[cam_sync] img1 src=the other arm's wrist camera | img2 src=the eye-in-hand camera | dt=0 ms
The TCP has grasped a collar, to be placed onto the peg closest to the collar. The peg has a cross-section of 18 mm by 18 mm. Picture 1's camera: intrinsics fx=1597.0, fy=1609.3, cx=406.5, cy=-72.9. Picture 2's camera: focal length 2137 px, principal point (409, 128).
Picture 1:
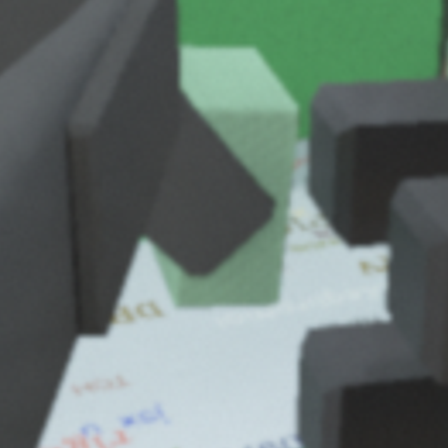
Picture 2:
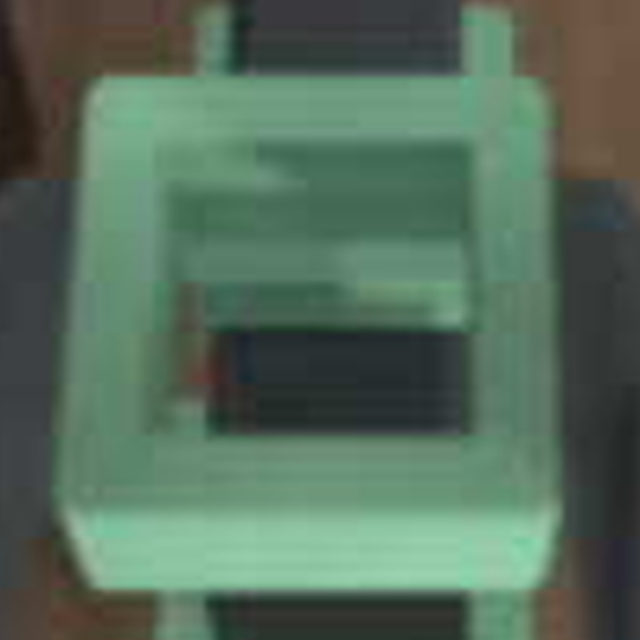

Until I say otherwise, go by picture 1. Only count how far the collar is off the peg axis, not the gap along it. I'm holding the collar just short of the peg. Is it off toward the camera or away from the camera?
It's off toward the camera.

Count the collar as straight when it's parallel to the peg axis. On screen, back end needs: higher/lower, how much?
Lower, 3°

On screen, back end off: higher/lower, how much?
Higher, 3°

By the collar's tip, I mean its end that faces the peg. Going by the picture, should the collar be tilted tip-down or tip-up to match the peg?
tip-up
